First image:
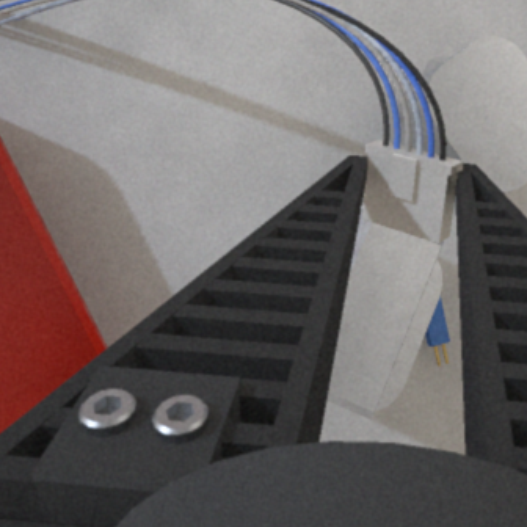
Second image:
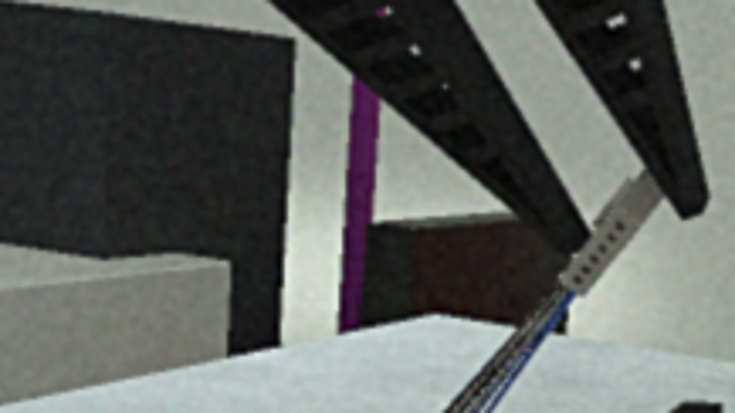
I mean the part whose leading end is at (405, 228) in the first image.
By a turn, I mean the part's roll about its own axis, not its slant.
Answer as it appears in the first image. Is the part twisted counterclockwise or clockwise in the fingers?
Clockwise
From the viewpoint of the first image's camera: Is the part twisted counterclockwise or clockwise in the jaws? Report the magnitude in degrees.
28.5° clockwise
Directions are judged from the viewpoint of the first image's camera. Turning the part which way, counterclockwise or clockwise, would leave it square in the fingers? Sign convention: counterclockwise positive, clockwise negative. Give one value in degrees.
+28.5
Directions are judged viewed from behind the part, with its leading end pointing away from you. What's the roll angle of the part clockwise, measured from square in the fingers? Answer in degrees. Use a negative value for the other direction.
+28.5
